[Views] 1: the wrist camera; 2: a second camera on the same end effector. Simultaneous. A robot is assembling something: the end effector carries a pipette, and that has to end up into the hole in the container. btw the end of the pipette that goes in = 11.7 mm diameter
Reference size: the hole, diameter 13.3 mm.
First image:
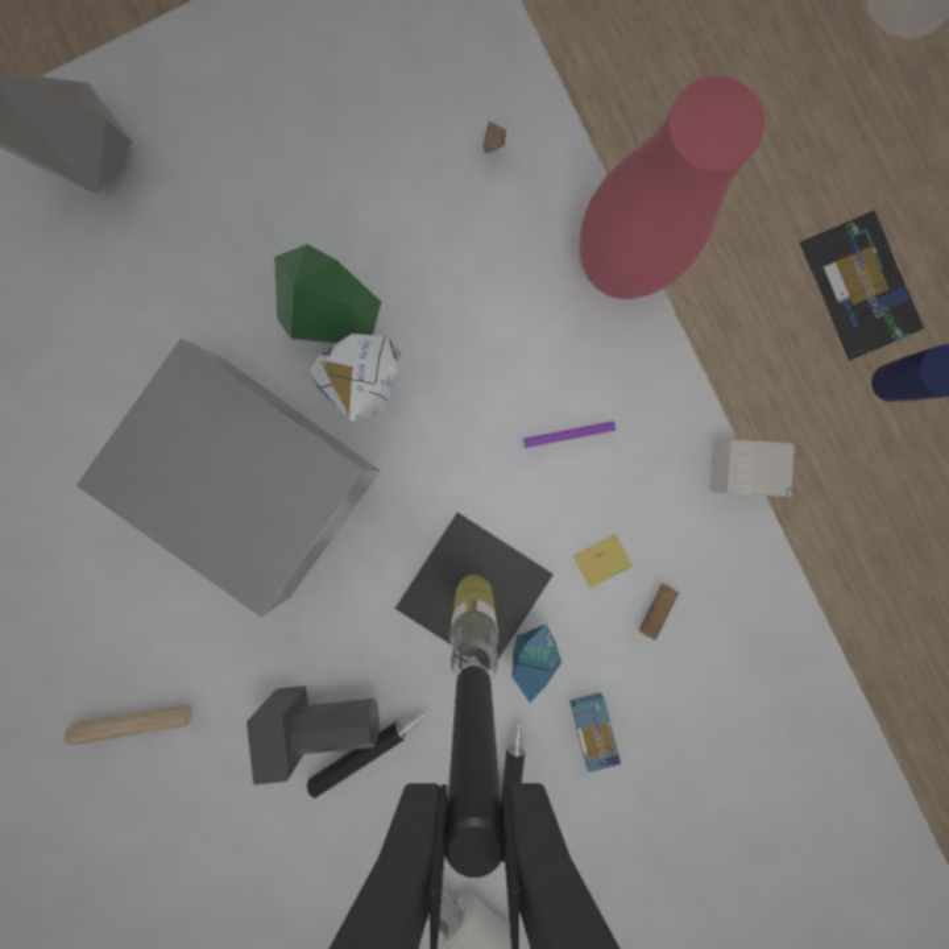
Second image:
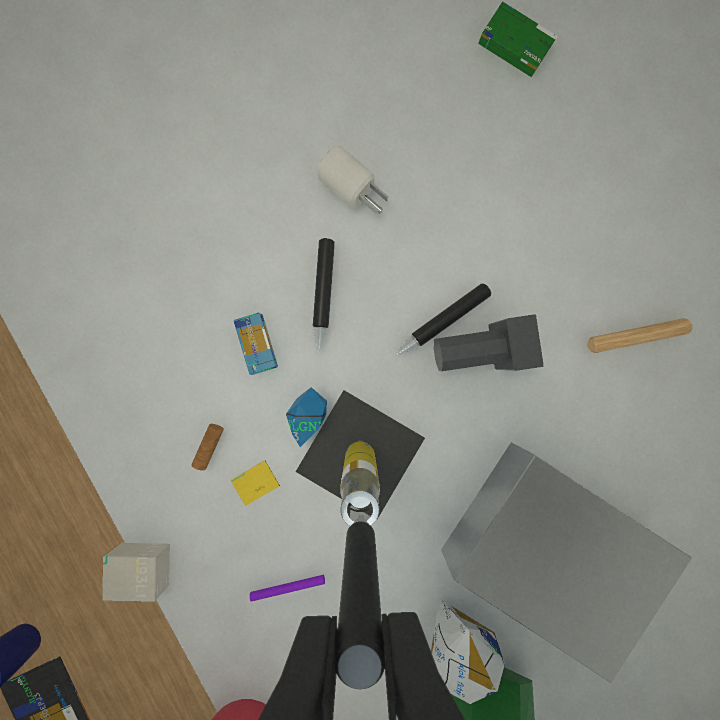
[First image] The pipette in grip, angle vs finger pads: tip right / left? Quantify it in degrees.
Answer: 0°
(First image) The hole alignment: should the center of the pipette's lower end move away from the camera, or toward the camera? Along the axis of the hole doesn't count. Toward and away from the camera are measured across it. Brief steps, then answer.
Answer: The first image: tip at (473, 658), hole at (474, 662)
The second image: tip at (360, 517), hole at (360, 509)
Let g be the gap along the axis, d the offset away from the first image's camera, and s the offset to the right in the first image
s ≈ -0.3 mm
In the first image it looks -1.5 mm out along the axis: 0.41 g + 0.91 d = -1.5
In the second image it looks 3.4 mm out along the axis: 0.38 g - 0.92 d + 0.04 s = 3.4
Solving: g = 2.4 mm, d = -2.7 mm
Answer: away
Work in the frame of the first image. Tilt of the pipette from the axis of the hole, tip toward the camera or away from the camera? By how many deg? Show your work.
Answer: Tip at (473, 658)
50 mm back along its center line: (474, 735)
If it were straight, that would be at (473, 732)
The difference has a component of 2.5 px away from the camera
At about 3.39 px/mm, that's 2.5 / 3.39 = 0.7 mm
Its tail end leans asin(0.7 / 50) = 1° that way, so its tip points toward the camera
Answer: toward, 1°
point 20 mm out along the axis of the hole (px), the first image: (474, 686)
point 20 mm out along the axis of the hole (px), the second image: (359, 528)
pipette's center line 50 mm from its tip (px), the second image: (360, 576)
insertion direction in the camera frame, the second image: [0.00, 0.01, 1.00]
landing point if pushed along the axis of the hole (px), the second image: (360, 515)
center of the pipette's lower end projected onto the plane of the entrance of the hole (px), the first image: (473, 656)
